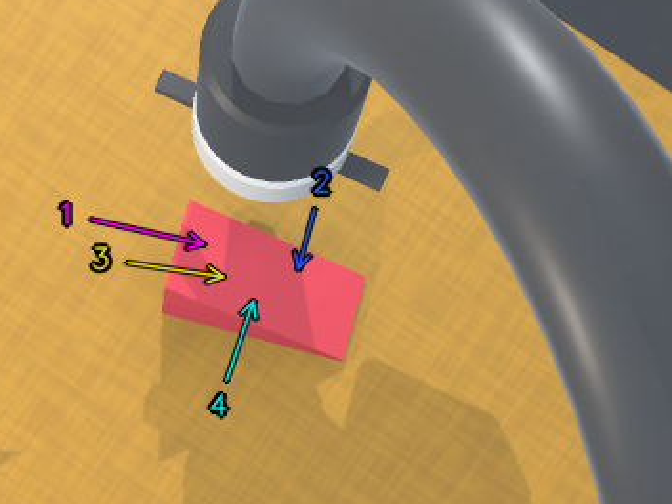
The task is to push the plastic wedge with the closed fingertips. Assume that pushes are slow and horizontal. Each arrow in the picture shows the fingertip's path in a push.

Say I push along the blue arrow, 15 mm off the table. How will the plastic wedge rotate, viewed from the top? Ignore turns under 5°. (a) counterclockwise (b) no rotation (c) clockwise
c
